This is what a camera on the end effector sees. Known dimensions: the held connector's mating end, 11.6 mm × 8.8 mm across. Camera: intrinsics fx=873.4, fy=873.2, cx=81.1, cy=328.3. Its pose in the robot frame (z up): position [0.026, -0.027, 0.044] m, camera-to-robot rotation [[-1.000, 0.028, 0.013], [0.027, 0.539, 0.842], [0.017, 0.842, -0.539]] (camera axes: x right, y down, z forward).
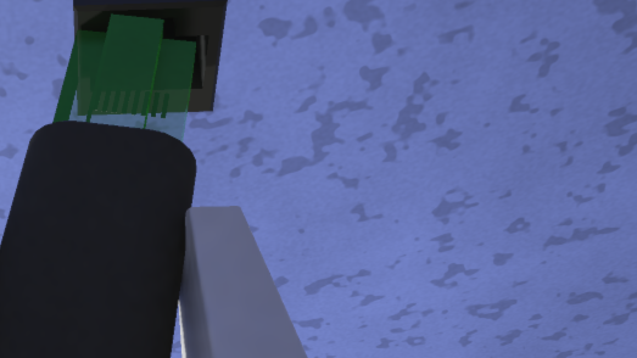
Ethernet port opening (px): (147, 64)
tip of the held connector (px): (135, 61)
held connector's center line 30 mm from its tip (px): (84, 307)
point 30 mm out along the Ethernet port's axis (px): (168, 308)
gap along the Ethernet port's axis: 1.2 mm
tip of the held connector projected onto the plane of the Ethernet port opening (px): (134, 53)
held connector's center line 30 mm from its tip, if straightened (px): (153, 310)
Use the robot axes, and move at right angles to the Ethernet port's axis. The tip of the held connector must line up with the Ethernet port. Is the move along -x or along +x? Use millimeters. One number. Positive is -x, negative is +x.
1.4
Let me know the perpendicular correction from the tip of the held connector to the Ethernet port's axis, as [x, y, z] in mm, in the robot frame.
[-1.4, 1.5, 0.0]
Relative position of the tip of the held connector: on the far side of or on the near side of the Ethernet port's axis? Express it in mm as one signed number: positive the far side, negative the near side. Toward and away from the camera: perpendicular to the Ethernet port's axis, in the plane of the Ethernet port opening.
-1.6
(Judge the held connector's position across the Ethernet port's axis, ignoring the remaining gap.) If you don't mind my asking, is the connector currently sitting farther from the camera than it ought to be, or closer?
closer
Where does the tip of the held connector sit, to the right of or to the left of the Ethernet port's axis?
left
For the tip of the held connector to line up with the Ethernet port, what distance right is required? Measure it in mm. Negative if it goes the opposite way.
1.2
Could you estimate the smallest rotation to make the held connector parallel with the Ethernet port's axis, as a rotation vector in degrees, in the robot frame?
[0, -11, 0]
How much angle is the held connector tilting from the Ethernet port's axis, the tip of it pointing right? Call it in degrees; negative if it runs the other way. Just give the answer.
11
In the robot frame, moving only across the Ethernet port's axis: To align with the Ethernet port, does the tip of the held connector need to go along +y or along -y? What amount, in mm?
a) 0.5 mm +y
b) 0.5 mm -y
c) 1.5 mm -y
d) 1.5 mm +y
d
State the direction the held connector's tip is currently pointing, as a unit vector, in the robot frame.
[-0.19, 0.00, -0.98]
